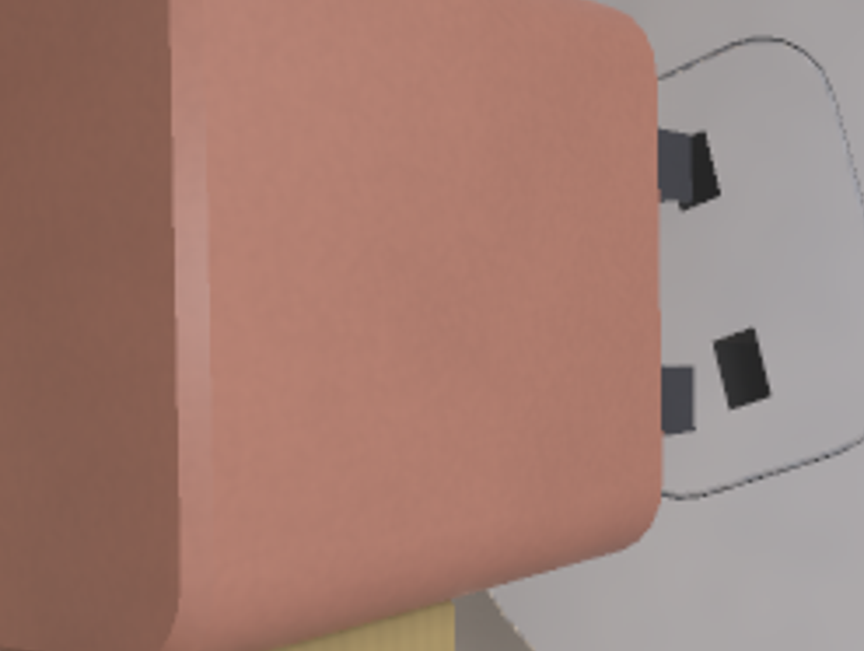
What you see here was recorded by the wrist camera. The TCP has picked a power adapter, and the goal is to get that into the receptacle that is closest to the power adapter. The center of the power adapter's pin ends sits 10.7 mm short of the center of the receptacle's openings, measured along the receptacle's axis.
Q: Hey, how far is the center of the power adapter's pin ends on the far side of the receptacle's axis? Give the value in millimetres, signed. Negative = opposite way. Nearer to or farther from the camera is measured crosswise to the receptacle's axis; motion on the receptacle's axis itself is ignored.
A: -3
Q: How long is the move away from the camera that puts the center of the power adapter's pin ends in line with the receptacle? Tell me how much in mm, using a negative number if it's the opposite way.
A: 3
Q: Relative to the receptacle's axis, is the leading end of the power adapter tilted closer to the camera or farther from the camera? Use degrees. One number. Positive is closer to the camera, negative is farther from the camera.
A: 1
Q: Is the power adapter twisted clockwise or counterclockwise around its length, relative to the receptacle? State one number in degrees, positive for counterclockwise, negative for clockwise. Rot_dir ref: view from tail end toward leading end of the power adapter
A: -18
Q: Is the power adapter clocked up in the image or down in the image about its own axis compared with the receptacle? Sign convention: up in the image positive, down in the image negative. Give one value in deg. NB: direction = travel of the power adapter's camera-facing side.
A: -18
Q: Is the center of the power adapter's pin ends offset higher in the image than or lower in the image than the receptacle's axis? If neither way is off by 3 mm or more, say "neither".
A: neither
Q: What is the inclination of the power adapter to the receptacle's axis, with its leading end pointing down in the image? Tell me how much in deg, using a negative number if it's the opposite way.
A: -5
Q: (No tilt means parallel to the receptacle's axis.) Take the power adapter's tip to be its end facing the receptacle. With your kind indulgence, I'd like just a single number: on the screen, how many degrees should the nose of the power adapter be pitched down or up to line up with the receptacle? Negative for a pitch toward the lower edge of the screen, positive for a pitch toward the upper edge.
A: -5°
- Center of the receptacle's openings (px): (716, 268)
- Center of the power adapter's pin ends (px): (679, 283)
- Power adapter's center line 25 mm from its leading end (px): (490, 280)
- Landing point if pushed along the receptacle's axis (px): (737, 292)
